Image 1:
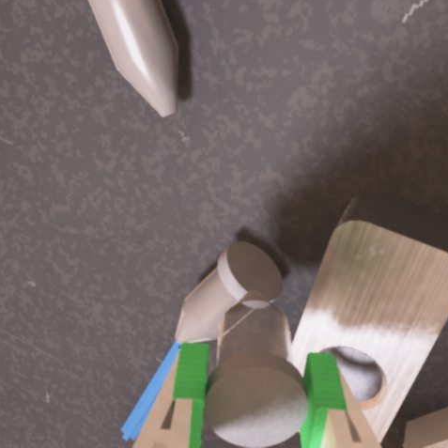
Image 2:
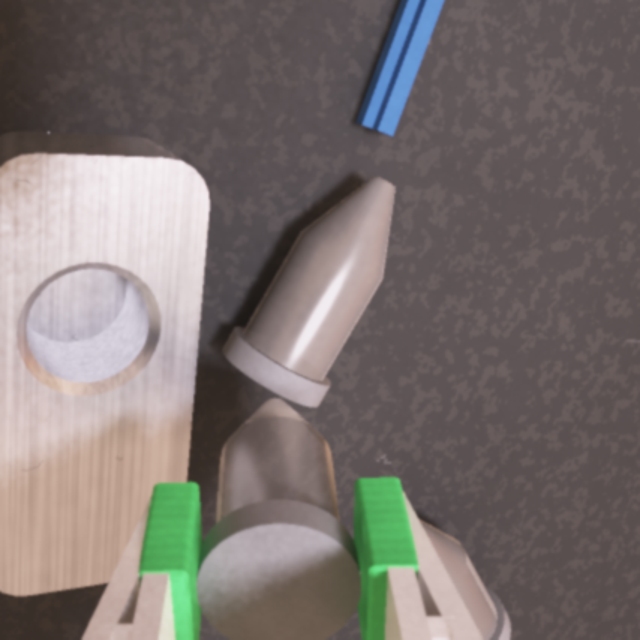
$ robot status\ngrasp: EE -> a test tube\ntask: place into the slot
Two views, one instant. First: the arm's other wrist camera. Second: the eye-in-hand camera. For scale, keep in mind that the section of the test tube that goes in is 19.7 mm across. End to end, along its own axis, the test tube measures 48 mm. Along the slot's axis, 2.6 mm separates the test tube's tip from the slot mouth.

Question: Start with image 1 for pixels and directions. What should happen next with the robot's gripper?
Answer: Swing the test tube's tail end 20° to the left and 8° away from the viewer, pivoting on its tip. Move the test tube 37 mm to the right and 14 mm away from the viewer. Then push it straight in.
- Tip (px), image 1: (253, 296)
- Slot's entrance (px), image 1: (346, 379)
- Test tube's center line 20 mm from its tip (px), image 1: (254, 335)
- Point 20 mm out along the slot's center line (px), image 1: (332, 424)
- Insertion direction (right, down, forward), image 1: [0.35, -0.39, 0.85]
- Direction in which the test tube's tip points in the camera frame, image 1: [-0.01, -0.40, 0.92]
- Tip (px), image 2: (275, 409)
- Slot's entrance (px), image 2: (91, 330)
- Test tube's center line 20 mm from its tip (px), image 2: (276, 471)
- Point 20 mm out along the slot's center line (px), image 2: (114, 378)
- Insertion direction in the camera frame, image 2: [-0.37, -0.31, 0.87]
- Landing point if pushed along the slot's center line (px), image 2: (270, 403)
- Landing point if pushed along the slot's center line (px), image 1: (256, 292)
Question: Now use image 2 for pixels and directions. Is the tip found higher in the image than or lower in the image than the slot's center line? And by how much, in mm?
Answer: 21 mm lower
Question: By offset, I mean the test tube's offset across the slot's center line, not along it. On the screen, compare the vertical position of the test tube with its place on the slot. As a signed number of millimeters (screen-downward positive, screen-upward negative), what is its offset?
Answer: +21 mm
